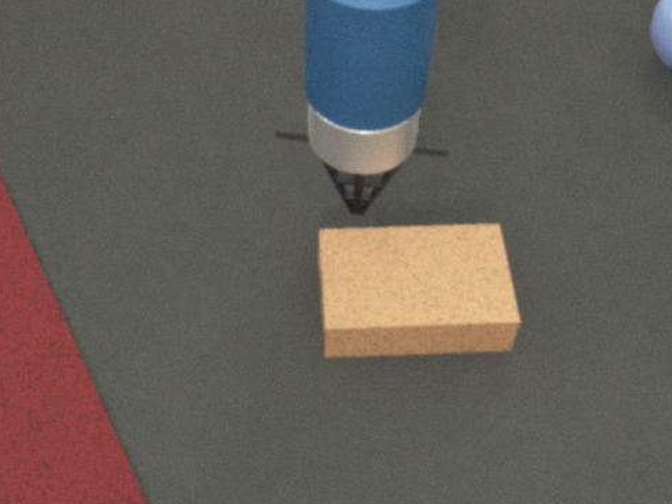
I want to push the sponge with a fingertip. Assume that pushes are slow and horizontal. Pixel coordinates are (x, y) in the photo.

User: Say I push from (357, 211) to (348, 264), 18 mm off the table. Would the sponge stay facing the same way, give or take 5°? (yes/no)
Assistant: no
